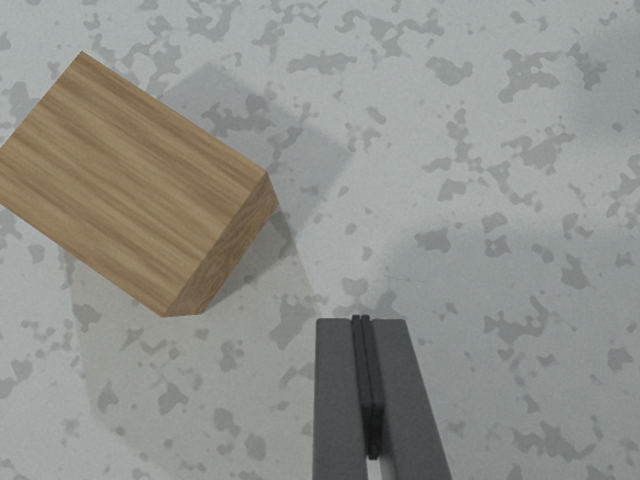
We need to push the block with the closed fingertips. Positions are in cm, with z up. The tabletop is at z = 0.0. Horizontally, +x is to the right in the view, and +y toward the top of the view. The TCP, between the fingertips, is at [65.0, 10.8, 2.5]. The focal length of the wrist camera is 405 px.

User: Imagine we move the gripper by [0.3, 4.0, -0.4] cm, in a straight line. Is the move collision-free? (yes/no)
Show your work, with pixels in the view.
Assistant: Path of the gripper's tip: [358, 339] to [367, 187]
Height above the table: 2.5 cm to 2.1 cm
Nothing is in the way.
Answer: yes
